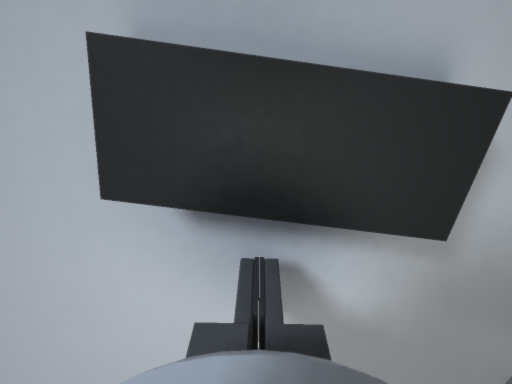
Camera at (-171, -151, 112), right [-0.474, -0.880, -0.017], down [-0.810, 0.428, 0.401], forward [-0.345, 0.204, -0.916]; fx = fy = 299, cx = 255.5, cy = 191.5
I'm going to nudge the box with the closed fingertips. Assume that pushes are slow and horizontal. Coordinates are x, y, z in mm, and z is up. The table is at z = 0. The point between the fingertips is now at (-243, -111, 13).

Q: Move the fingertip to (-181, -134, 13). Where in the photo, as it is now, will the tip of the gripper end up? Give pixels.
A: (229, 116)

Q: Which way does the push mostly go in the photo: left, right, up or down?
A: up

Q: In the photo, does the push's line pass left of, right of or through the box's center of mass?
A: Left of it

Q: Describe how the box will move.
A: It slides, and turns clockwise by about 35° (seen from above).
